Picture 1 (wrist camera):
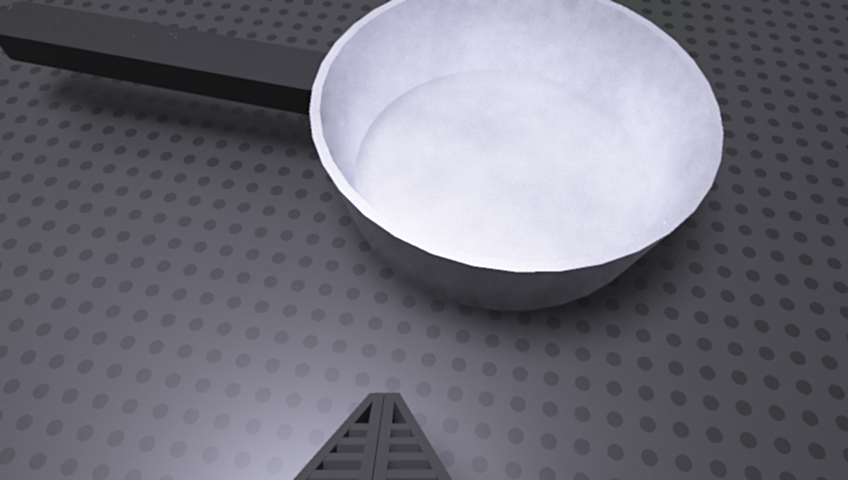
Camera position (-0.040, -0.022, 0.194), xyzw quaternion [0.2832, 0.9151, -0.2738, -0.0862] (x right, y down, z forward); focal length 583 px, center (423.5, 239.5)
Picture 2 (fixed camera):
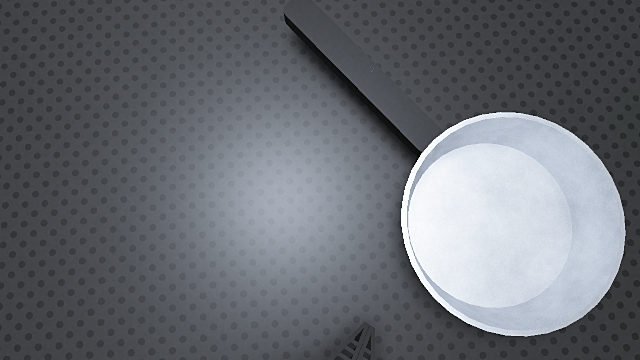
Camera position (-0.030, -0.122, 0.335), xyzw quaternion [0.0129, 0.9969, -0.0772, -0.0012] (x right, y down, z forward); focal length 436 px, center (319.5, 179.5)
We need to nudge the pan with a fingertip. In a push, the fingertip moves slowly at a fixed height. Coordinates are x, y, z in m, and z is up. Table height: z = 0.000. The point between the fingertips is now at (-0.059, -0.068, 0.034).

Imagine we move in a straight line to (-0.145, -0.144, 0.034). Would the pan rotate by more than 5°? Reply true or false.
false
